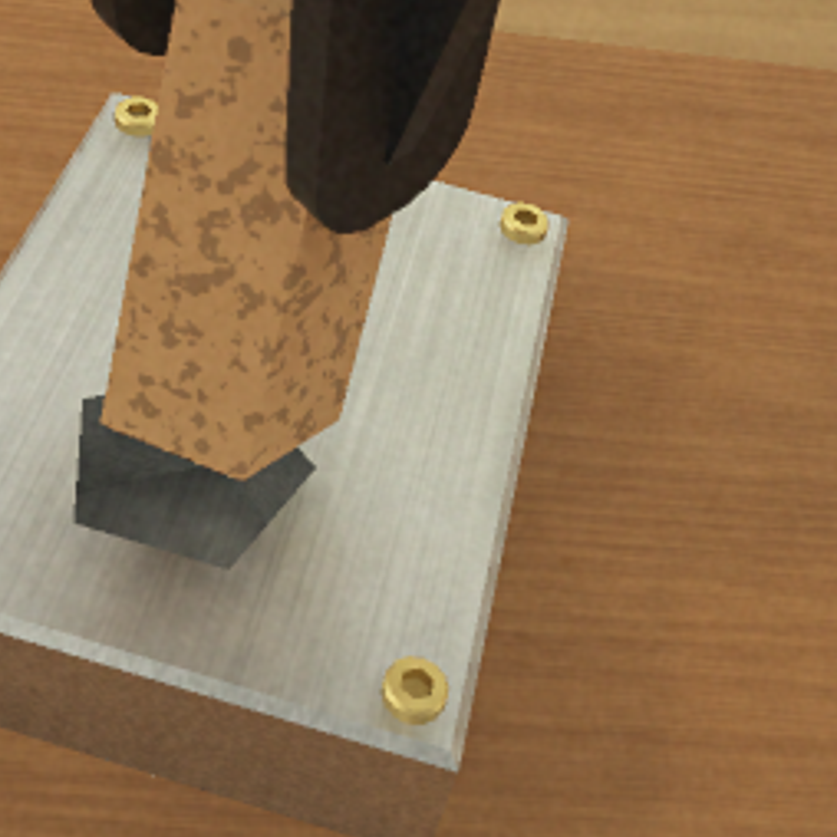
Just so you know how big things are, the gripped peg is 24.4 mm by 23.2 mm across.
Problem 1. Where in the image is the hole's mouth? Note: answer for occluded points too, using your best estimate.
(186, 462)
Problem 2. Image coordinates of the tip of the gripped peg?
(212, 406)
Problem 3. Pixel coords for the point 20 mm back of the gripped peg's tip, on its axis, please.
(249, 237)
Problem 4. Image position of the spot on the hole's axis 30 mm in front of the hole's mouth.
(215, 250)
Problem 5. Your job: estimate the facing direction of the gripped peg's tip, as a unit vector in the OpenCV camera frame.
[-0.22, 0.88, 0.42]
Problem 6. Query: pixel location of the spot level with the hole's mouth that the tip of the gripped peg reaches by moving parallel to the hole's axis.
(206, 448)
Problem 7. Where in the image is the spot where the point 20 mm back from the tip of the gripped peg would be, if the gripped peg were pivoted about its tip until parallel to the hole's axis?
(233, 264)
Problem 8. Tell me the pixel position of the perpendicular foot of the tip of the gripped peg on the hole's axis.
(192, 420)
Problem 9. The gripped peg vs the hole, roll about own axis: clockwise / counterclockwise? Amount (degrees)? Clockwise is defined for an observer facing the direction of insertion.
8° clockwise
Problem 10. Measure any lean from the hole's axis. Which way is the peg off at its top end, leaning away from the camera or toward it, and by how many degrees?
Away from the camera, 13°
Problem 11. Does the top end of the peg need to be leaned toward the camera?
Yes
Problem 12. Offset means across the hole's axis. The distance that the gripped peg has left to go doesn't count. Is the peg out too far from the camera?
Yes
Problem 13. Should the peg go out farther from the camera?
No
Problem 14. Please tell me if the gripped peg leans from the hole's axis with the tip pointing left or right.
Left
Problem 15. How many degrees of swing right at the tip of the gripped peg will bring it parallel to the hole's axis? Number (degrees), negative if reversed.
3
